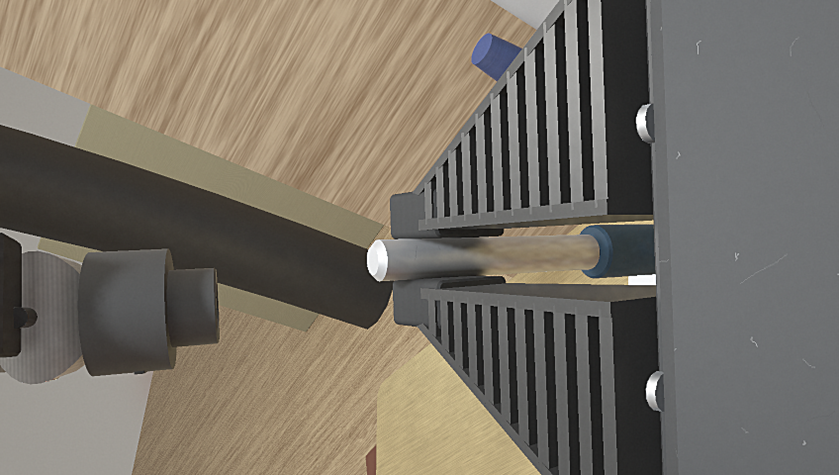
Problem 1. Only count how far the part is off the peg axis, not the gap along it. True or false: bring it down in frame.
False

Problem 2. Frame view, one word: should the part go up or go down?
up

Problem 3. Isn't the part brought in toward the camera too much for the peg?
No

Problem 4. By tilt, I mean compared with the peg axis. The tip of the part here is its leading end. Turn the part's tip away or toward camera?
away

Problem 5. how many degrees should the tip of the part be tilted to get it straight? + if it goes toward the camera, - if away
-12°

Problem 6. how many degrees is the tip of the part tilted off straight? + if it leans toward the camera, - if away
+12°
